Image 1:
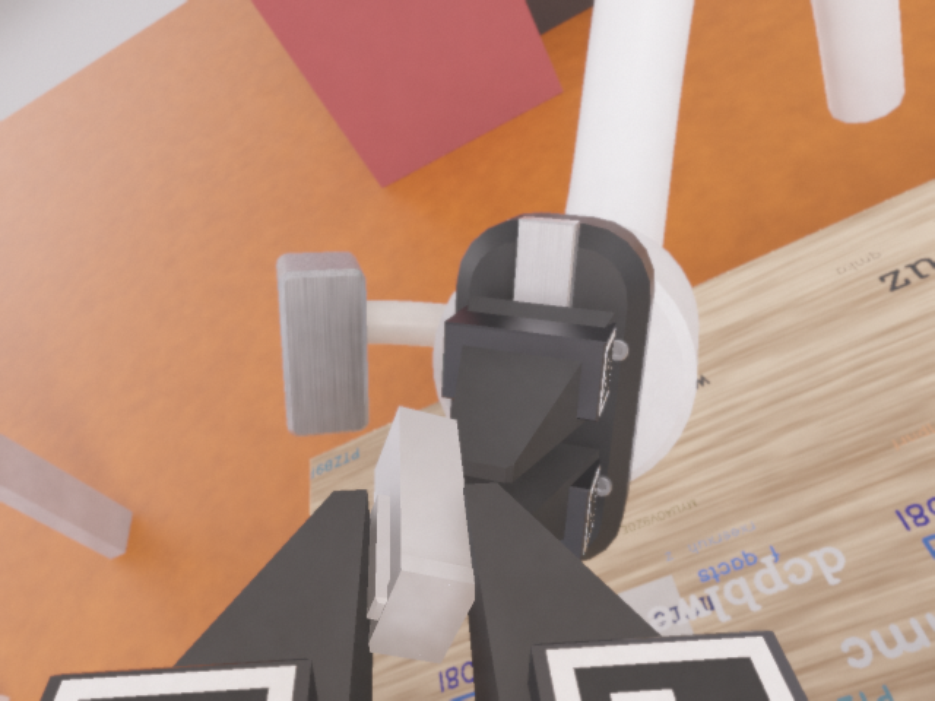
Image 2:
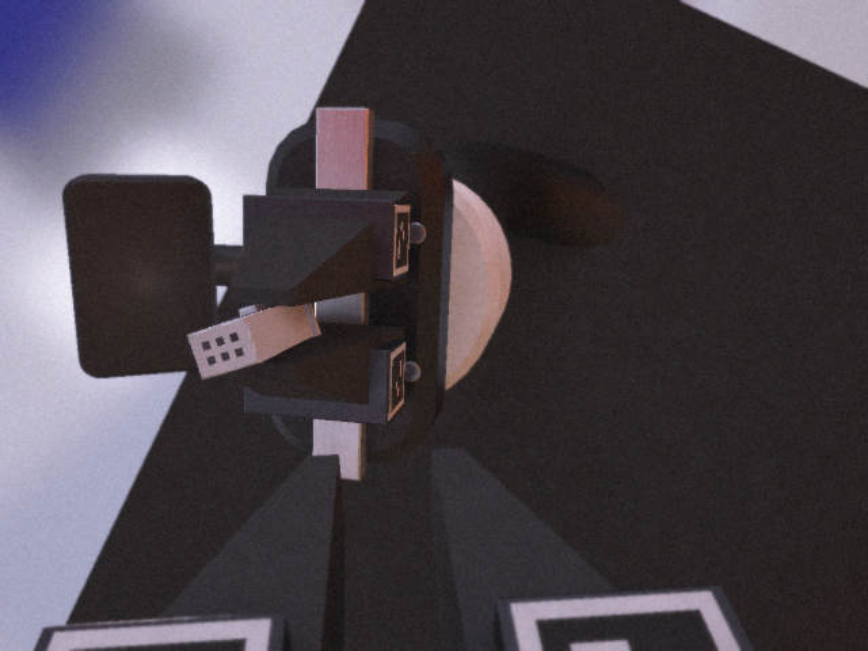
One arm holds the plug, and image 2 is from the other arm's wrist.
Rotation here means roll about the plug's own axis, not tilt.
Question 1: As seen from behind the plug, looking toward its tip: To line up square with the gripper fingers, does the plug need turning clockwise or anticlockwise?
Anticlockwise
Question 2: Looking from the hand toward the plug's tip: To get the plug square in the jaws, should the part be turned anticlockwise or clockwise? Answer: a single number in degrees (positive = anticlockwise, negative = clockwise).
20
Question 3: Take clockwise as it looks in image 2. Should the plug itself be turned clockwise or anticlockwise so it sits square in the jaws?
Clockwise
